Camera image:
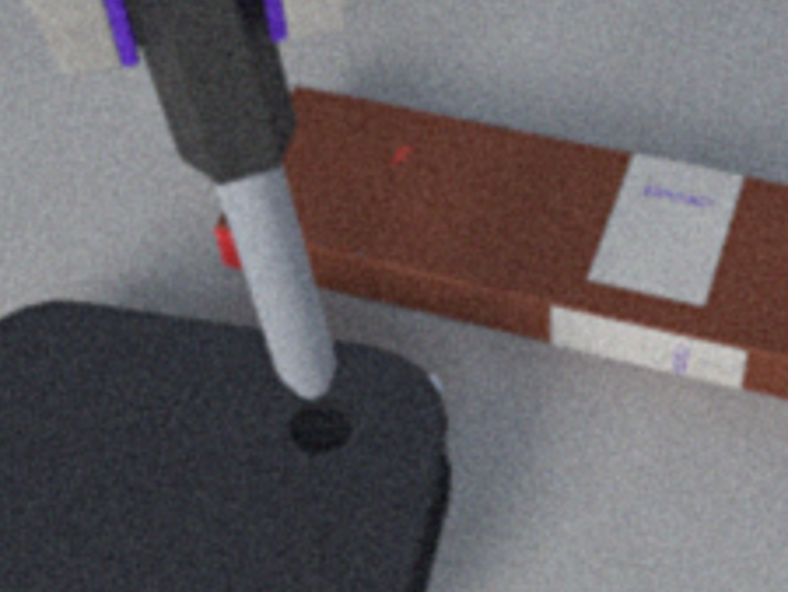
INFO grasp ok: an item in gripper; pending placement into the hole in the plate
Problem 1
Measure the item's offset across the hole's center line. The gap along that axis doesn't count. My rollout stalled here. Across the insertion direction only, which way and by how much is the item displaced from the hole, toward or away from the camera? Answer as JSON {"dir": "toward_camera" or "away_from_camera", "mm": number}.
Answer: {"dir": "toward_camera", "mm": 4}
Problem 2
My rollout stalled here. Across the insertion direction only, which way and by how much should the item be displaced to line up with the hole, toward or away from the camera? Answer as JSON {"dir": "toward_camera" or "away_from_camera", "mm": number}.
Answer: {"dir": "away_from_camera", "mm": 4}
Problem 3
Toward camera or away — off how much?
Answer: 4 mm toward the camera.
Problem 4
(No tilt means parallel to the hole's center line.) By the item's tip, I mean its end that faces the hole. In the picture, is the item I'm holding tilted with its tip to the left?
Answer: No
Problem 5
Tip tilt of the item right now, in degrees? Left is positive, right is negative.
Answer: -3°
